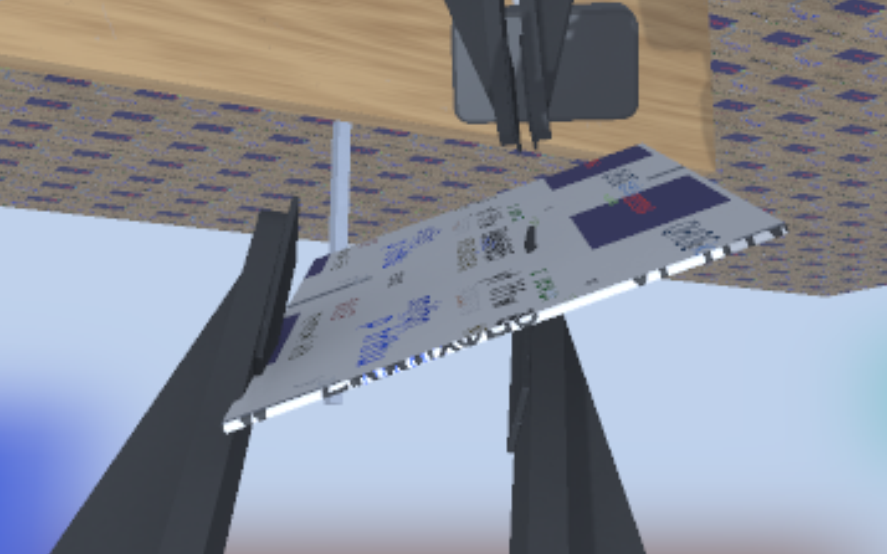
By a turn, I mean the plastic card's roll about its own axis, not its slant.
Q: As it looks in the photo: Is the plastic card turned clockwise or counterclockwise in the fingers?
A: Counterclockwise
